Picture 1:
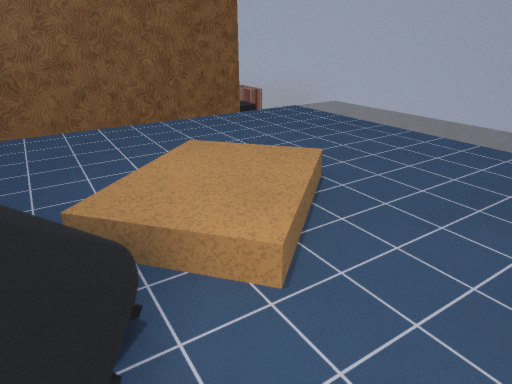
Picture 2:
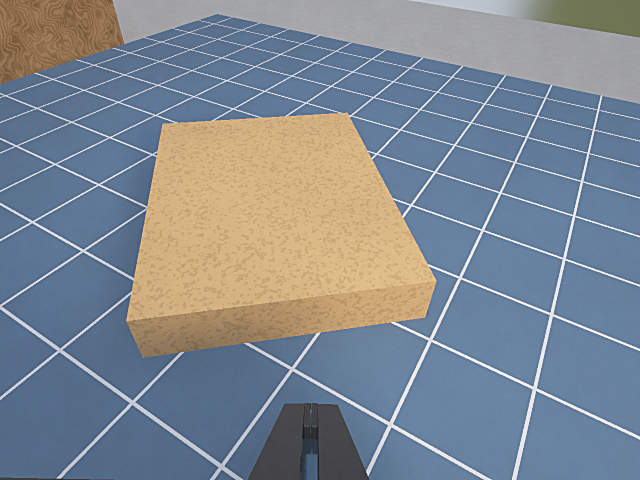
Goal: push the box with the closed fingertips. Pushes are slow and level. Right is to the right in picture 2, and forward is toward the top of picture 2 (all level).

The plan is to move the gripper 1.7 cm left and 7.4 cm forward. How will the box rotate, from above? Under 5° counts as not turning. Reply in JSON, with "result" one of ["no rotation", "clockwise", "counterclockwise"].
{"result": "no rotation"}

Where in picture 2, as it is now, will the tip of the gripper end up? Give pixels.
(276, 255)

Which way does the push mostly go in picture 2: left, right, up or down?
up

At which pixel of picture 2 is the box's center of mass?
(271, 203)
